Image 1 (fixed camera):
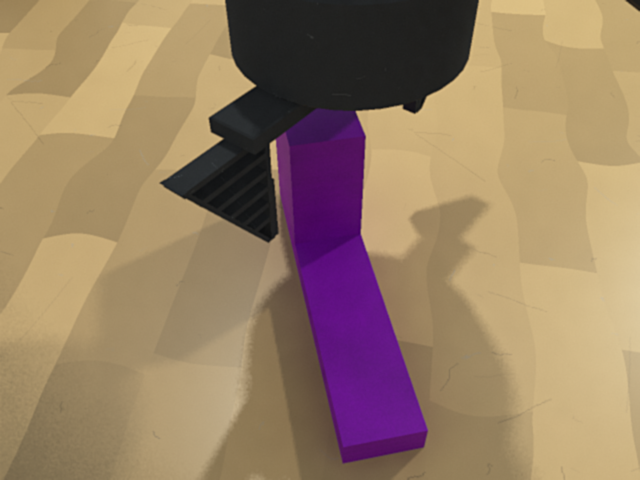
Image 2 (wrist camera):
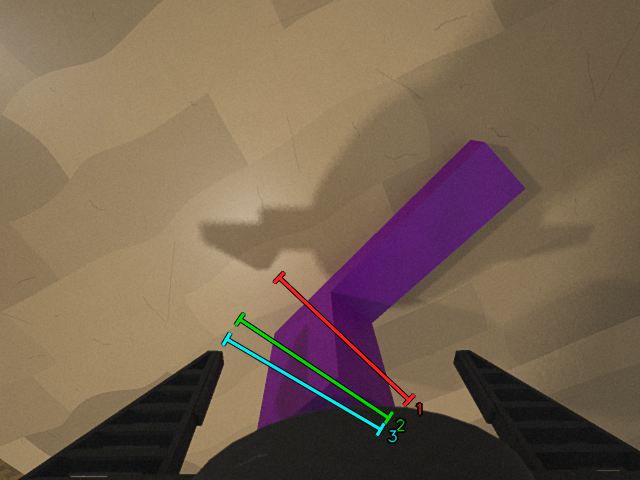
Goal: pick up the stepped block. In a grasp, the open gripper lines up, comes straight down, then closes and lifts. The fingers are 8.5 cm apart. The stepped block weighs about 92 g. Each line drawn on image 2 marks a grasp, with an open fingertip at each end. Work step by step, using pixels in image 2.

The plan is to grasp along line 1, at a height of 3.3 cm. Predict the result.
Open fingertips: [279, 277] and [409, 400]
Way in: clear.
The fingers overlap it by 2.8 cm from their tips.
Width at the pads: 2.7 cm
Once gripped, the pads press on it head-on.
Weight: about 92 g
Center of mass: [349, 329], 0.2 cm horizontally from the middle of where it's gripped
The pads can hold that.
Answer: It's held firmly, and lifts cleanly.
